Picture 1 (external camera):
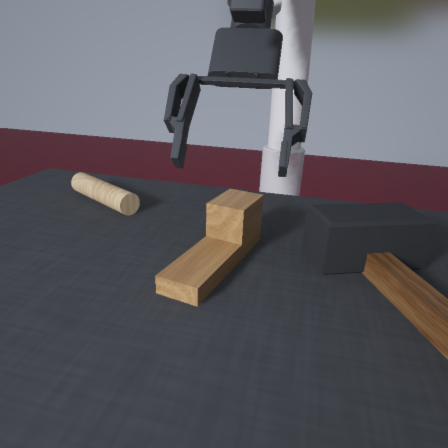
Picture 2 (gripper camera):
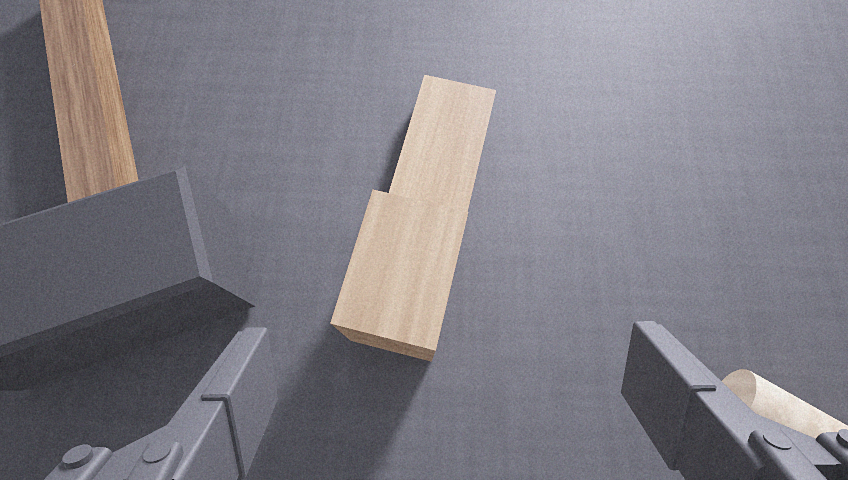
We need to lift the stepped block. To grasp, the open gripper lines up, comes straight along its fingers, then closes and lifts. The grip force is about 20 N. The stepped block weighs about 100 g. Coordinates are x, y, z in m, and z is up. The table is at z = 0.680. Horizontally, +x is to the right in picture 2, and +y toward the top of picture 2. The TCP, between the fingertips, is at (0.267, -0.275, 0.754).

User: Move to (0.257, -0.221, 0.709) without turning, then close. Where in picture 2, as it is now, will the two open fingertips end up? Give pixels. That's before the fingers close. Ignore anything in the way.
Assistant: (295, 242) and (540, 239)

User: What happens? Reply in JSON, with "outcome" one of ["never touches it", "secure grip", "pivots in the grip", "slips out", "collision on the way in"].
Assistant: {"outcome": "secure grip"}

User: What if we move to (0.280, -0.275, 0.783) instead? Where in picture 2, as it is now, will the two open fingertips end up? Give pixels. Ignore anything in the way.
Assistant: (290, 356) and (730, 348)

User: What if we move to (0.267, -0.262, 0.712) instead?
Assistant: (308, 336) and (576, 332)

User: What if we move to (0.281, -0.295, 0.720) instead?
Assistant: (335, 428) and (632, 422)

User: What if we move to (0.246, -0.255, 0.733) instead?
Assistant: (237, 311) and (534, 306)
